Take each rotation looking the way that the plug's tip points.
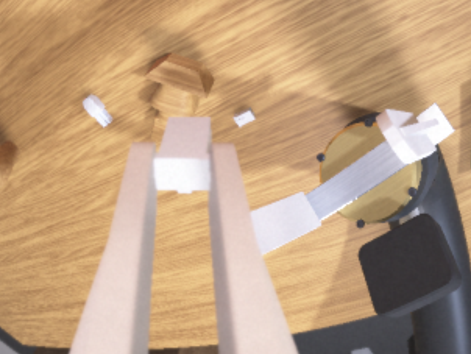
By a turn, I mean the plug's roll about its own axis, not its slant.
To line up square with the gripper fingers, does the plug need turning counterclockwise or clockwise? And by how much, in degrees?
clockwise, 5 degrees
